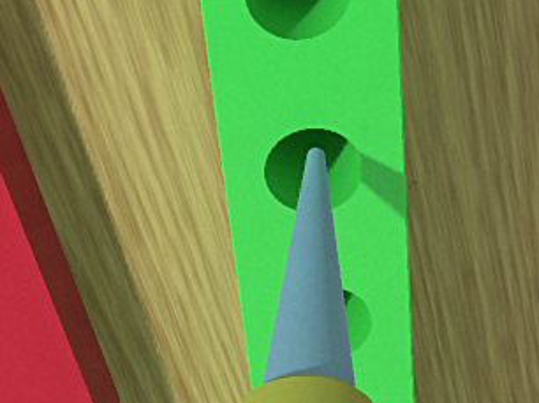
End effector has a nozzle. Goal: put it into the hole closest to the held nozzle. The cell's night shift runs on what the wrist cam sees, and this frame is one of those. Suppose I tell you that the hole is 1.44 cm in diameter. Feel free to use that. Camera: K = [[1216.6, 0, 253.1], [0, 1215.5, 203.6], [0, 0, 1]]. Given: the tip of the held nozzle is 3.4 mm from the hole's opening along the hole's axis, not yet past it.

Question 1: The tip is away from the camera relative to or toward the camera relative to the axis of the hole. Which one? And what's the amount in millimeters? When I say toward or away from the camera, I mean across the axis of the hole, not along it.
Toward, 4.9 mm
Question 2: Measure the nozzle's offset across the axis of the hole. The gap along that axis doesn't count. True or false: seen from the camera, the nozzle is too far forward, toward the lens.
True
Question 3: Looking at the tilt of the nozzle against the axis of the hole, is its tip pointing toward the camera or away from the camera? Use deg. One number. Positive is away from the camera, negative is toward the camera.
-18
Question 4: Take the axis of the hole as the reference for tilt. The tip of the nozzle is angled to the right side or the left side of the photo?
It is angled to the right side.
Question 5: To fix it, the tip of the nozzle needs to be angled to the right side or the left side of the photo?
It needs to be angled to the left side.
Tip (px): (316, 153)
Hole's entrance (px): (313, 171)
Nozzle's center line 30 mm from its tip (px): (310, 329)
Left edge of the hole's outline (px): (264, 176)
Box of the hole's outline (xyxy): [264, 128, 362, 212]
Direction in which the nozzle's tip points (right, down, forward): [0.06, -0.77, 0.64]
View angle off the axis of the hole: 31 degrees
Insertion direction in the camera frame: [-0.01, -0.53, 0.85]
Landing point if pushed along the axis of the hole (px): (314, 141)
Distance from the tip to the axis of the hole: 4.9 mm
